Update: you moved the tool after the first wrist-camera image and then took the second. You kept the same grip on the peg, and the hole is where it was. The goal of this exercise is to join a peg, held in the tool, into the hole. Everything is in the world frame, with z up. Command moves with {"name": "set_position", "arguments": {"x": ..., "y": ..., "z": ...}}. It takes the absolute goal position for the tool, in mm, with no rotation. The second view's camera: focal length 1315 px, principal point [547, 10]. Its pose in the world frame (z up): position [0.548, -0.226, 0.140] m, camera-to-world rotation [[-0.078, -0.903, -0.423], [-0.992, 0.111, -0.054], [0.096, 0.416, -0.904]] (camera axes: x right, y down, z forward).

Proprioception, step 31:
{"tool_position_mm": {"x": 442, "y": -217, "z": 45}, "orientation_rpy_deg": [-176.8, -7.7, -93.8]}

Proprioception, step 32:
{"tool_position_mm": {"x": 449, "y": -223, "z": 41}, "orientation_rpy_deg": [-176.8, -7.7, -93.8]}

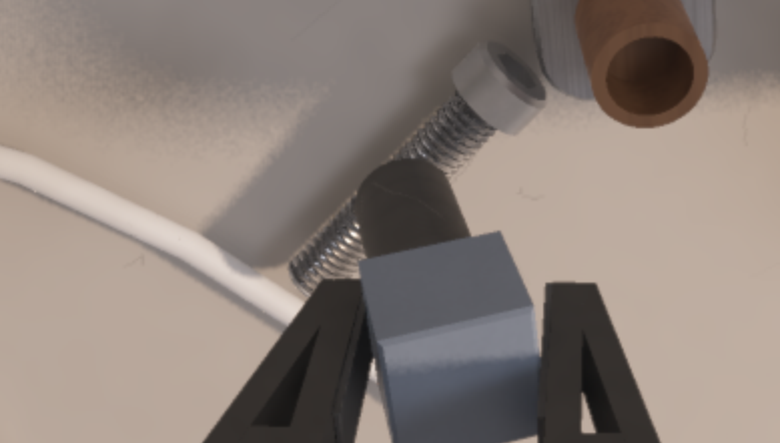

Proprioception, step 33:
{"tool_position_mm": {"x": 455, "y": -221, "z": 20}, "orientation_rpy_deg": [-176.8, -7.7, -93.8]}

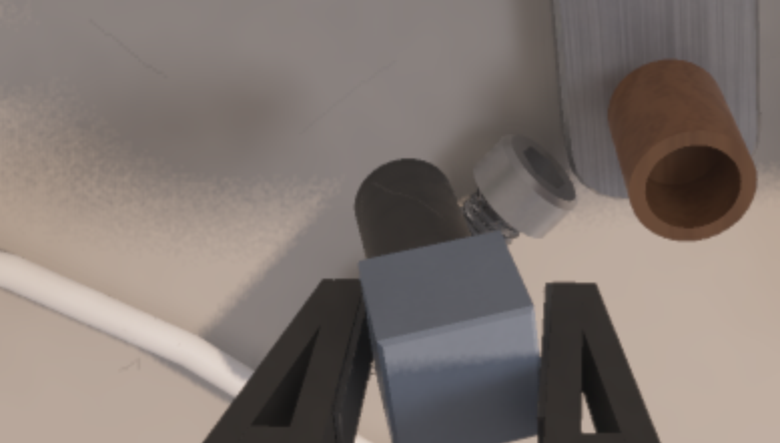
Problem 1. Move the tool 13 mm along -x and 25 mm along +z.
{"name": "set_position", "arguments": {"x": 442, "y": -221, "z": 45}}
